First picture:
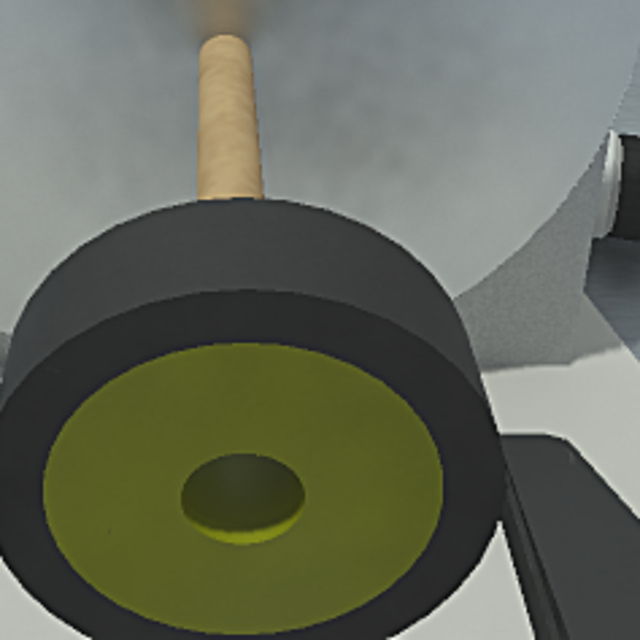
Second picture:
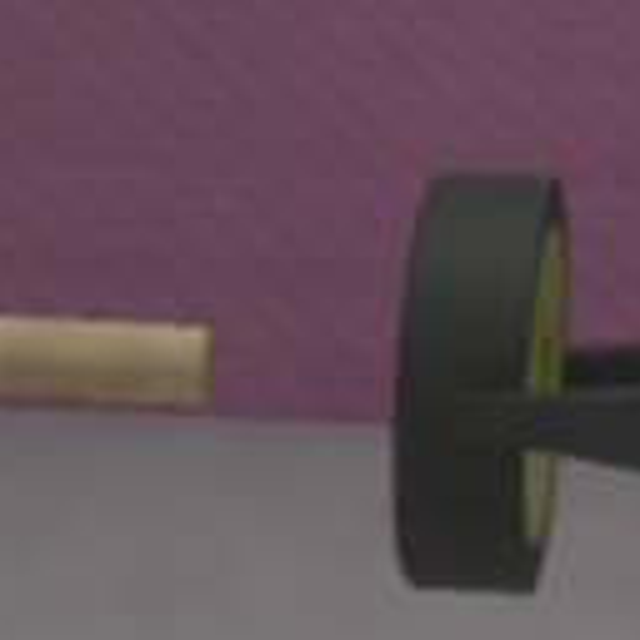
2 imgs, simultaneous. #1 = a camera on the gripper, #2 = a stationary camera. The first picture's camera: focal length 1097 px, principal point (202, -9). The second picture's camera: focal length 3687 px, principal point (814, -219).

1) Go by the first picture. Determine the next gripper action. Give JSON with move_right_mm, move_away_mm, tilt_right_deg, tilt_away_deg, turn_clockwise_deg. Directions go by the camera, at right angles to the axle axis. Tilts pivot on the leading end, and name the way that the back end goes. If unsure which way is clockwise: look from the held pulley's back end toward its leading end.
{"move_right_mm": 0.0, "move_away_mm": 0.0, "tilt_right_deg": 0, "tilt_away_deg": 0, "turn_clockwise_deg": 0}
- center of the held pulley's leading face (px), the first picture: (238, 387)
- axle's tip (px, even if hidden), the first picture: (232, 239)
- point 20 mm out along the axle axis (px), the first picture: (236, 349)
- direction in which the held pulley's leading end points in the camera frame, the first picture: [0.00, -0.41, 0.91]
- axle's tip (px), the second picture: (208, 366)
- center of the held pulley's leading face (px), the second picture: (423, 377)
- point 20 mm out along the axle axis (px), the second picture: (375, 374)
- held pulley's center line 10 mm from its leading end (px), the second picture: (507, 381)
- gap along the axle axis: 25.8 mm
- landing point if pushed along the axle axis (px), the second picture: (208, 366)
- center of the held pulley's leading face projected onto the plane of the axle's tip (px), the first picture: (232, 239)
